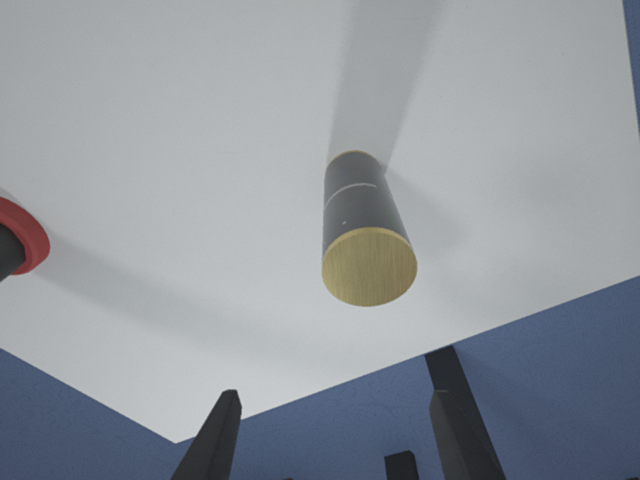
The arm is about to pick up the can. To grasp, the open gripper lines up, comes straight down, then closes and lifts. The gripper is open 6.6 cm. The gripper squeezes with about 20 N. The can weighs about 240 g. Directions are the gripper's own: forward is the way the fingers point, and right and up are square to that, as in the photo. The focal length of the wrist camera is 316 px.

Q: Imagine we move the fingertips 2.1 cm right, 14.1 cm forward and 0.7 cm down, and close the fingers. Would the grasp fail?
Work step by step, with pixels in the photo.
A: Open fingertips: (315, 216) and (406, 215)
Their height above the table: 6.9 cm
Way in: clear.
The fingers overlap it by 6.5 cm from their tips.
Width at the pads: 5.2 cm
Once gripped, the pads press on it head-on.
Weight: about 240 g
Center of mass: (359, 214), 0.1 cm horizontally from the middle of where it's gripped
The pads can hold that.
Answer: No

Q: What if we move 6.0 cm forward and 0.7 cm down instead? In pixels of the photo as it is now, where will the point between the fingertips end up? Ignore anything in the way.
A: (332, 293)

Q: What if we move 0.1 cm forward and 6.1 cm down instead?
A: (335, 471)
